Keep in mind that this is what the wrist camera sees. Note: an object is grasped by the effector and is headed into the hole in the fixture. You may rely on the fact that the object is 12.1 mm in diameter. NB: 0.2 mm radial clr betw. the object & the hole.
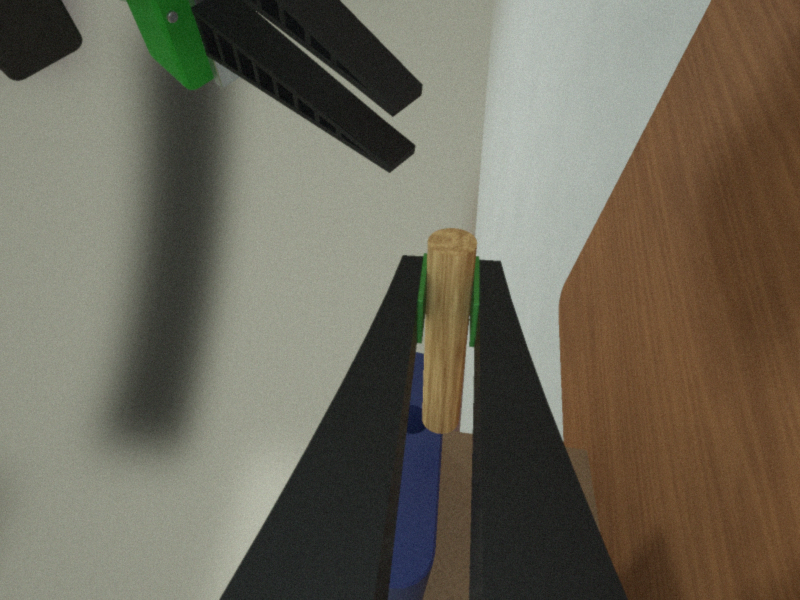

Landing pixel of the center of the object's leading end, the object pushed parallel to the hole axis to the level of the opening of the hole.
(435, 439)
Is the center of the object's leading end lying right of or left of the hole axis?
right
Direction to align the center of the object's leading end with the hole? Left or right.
left
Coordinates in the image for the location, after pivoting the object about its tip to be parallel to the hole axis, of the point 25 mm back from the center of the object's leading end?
(451, 369)
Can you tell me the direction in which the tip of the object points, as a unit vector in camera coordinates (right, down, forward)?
[0.02, 0.75, 0.67]
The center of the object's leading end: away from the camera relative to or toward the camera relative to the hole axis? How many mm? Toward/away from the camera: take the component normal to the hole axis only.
6.3 mm toward
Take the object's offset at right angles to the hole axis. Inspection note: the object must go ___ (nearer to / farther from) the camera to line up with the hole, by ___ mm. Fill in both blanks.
Farther from, 6.3 mm
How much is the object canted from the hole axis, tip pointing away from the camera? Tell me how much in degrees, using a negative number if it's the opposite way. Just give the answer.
0
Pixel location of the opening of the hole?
(411, 419)
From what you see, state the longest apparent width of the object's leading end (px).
37
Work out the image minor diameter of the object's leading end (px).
30
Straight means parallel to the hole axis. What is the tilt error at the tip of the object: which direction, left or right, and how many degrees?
Right, 5°
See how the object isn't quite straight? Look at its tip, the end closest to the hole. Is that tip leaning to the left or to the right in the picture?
Right
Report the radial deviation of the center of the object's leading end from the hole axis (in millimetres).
11.7
